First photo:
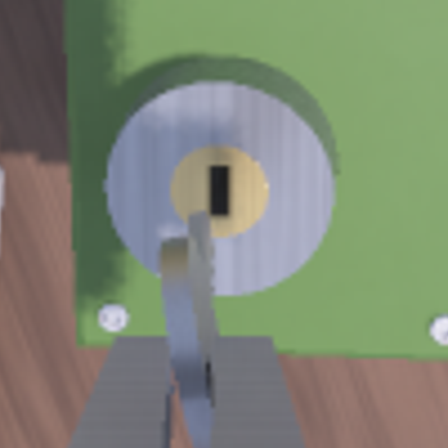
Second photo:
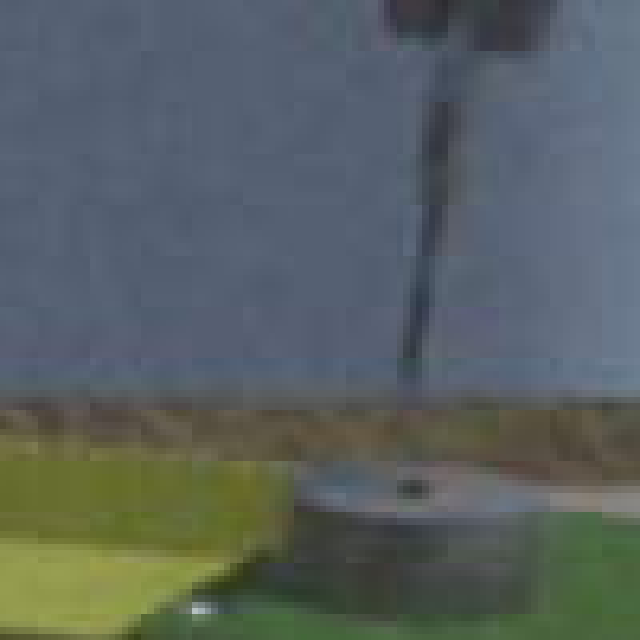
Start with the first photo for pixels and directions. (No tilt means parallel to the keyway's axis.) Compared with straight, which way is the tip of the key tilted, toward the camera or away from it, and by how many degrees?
Away from the camera, 2°

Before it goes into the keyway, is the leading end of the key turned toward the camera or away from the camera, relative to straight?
away

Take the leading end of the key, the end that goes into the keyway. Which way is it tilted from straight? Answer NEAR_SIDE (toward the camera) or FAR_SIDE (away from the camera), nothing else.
FAR_SIDE

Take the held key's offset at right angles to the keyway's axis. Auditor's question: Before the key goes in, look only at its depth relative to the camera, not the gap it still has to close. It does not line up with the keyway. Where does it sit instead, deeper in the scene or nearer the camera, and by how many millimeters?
Deeper in the scene, 1.8 mm

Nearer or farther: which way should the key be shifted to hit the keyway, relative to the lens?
Nearer

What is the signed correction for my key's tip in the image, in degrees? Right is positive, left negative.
5°

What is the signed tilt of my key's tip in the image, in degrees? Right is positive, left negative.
-5°

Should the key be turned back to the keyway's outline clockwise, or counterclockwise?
clockwise

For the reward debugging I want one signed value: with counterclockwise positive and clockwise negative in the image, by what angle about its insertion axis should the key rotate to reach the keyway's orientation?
-11°

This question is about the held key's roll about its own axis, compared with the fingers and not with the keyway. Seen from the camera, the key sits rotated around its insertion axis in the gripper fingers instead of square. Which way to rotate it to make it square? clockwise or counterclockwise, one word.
clockwise

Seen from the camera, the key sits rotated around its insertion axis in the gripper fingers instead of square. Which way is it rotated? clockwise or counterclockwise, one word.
counterclockwise

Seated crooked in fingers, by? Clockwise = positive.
-11°
